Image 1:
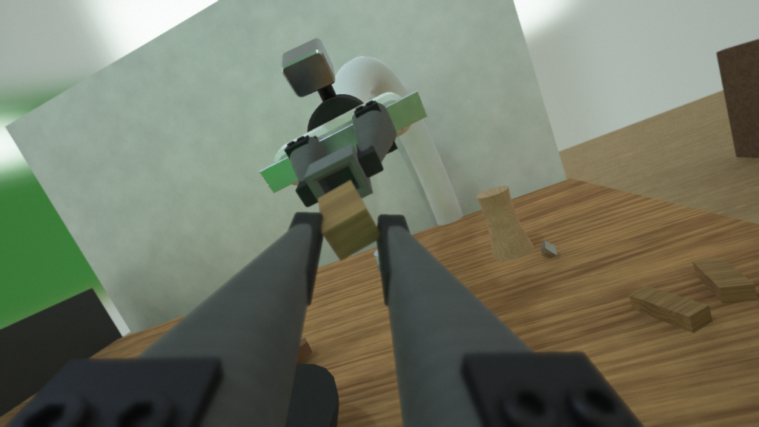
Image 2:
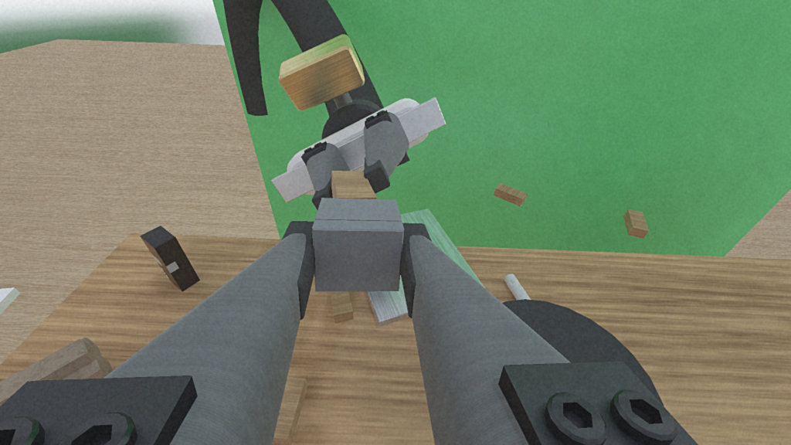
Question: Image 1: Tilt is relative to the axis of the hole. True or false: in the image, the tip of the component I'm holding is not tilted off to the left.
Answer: False

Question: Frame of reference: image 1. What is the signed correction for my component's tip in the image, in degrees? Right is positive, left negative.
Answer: 7°

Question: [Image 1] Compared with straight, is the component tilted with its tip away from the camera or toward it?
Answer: It's tilted with its tip away from the camera.

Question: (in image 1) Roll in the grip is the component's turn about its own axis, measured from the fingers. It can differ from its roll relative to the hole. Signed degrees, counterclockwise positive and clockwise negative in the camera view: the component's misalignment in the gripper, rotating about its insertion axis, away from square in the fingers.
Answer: 31°

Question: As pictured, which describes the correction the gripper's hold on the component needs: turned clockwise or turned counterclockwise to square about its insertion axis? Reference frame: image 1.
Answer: It needs to be turned clockwise.

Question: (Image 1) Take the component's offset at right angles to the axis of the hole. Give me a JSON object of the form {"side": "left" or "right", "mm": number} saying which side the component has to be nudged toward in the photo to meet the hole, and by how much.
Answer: {"side": "left", "mm": 1.3}

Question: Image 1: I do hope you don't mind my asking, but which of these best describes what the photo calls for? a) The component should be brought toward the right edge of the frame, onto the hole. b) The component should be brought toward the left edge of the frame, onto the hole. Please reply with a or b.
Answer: b
